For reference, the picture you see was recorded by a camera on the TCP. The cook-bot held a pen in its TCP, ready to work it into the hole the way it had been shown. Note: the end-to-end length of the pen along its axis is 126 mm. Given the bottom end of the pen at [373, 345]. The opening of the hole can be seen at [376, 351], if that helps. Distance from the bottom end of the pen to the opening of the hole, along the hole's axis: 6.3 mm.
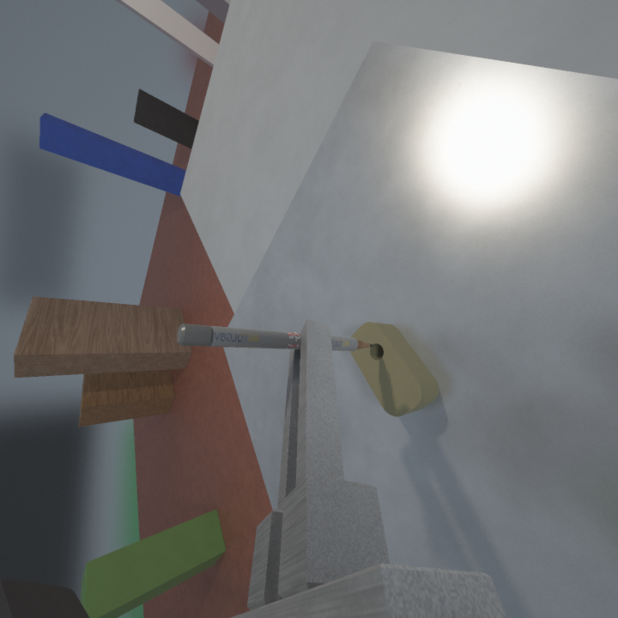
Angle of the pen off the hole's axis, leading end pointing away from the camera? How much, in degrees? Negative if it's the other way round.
-2
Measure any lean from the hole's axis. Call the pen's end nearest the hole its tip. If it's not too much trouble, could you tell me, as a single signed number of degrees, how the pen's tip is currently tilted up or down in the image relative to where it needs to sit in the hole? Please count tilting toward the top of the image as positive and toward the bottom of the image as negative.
-2°
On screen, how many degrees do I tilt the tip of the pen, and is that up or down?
2°, up
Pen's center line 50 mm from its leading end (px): [319, 342]
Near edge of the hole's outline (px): [383, 351]
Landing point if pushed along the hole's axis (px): [378, 345]
